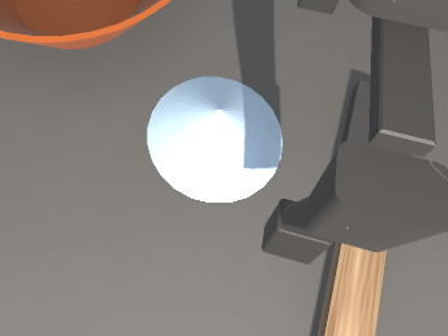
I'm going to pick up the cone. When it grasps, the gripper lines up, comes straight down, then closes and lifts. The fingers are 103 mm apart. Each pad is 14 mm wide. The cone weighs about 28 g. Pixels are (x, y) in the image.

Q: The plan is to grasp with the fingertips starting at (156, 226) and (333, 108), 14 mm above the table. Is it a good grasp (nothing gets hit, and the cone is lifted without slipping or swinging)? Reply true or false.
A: false
